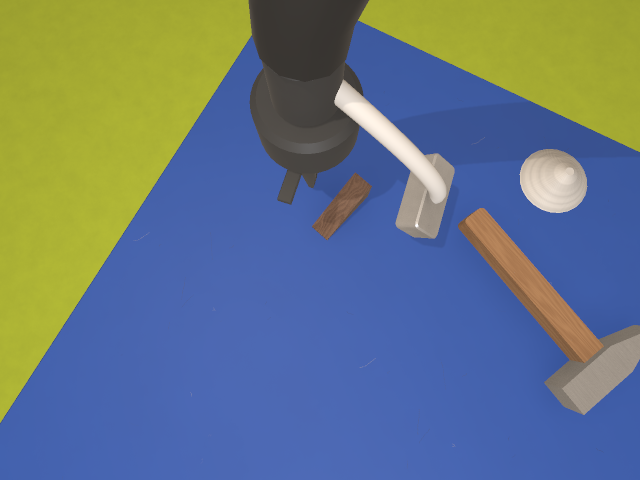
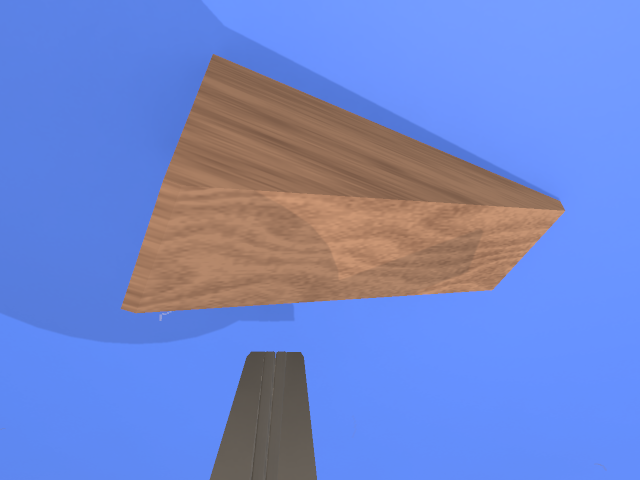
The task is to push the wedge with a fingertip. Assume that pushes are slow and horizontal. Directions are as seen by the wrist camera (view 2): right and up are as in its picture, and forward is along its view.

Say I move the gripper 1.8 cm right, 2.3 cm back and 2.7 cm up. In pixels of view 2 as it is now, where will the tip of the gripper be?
(372, 228)

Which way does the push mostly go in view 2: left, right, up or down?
up

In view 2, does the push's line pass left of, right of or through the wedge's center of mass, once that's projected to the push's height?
Right of it

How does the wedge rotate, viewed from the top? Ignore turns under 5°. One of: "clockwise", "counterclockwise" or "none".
counterclockwise

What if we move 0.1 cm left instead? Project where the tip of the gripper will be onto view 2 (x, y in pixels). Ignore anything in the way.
(270, 357)
